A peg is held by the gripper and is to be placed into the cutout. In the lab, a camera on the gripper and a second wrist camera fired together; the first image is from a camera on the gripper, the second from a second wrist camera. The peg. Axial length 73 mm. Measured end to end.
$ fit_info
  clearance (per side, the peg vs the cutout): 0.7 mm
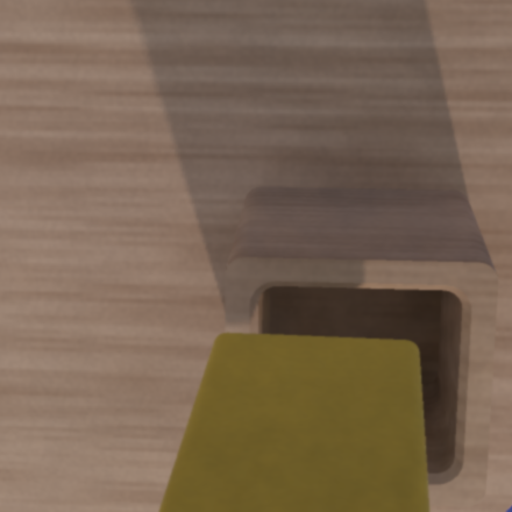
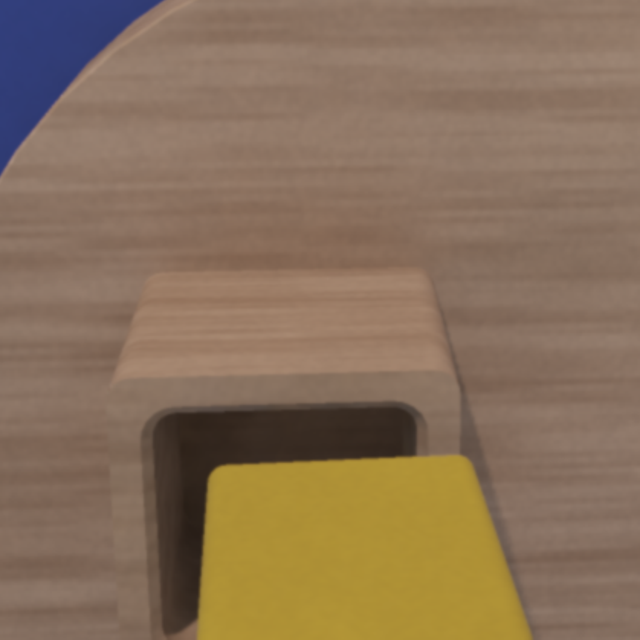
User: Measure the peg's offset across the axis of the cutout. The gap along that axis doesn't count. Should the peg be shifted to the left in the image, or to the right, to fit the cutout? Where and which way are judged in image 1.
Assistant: It should be shifted to the right.
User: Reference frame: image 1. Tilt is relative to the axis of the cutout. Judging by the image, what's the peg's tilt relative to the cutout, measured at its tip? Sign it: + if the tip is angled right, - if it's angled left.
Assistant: 2°
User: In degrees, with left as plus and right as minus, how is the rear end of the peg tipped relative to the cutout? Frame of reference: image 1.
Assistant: +2°
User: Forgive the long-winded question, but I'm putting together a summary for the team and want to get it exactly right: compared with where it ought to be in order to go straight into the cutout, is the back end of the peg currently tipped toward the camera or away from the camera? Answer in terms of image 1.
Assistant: Away
